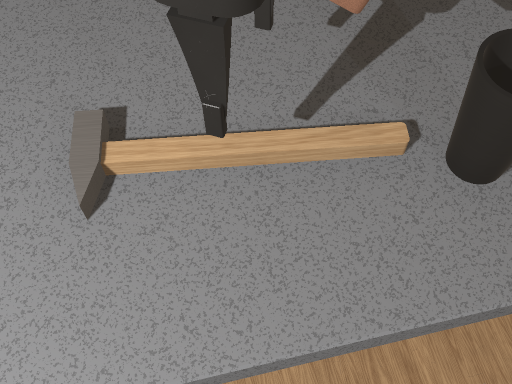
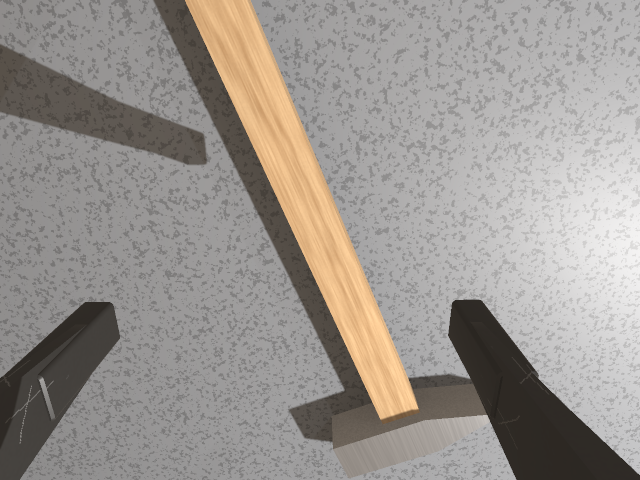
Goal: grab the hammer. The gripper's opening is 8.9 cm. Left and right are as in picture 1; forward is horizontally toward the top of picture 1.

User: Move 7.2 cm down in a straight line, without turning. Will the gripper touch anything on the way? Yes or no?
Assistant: No
